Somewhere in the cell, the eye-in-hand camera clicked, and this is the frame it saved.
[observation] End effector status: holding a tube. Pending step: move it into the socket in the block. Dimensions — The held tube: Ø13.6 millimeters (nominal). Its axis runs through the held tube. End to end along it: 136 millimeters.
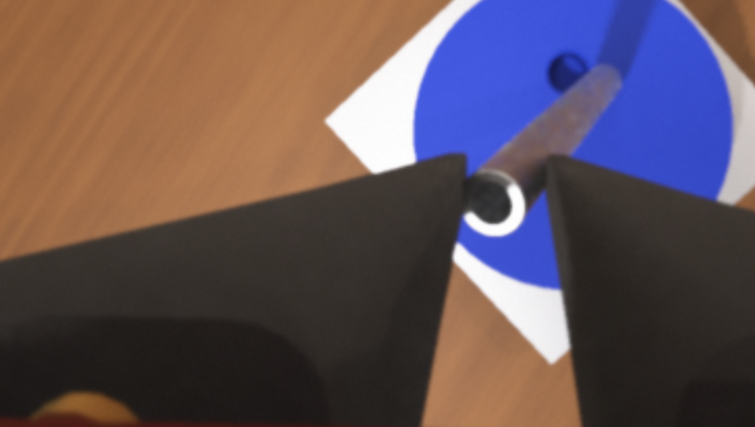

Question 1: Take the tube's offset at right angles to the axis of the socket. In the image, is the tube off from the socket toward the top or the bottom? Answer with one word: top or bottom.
bottom

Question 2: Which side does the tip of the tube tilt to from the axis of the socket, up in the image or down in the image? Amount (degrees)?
13° up

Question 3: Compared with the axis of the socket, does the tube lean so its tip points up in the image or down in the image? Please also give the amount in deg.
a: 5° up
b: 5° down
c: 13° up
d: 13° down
c

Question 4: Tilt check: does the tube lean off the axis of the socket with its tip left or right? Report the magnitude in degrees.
17° right

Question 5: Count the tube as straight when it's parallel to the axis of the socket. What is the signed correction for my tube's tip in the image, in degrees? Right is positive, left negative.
-17°

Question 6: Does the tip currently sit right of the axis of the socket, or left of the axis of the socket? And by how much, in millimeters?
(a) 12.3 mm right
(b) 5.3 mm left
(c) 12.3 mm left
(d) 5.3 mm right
a

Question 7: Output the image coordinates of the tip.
(604, 82)

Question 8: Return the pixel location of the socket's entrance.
(569, 72)

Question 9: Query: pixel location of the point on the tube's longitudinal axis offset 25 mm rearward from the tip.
(592, 94)

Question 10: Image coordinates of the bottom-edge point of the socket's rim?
(568, 92)

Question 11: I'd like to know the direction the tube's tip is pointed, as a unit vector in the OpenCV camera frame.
[0.31, -0.30, 0.90]

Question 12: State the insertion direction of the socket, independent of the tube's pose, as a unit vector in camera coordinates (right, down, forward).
[0.01, -0.08, 1.00]

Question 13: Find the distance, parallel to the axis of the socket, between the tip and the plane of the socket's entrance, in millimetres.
Hard to tell when looking along the axis: roughly 3 to 30 mm. A look from the side would help.

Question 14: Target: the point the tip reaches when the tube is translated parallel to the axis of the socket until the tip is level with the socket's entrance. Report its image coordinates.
(599, 83)
